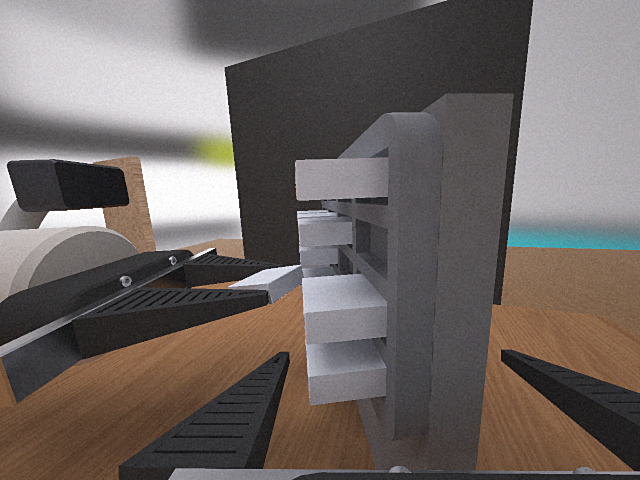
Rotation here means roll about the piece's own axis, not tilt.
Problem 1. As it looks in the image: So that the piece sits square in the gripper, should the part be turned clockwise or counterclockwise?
counterclockwise
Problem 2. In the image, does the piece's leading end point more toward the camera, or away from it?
toward
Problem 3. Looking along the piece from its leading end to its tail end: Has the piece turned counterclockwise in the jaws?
no
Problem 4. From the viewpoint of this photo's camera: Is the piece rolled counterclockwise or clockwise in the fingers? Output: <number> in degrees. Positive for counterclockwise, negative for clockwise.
-5
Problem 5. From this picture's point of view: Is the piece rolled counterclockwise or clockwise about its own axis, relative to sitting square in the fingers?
clockwise
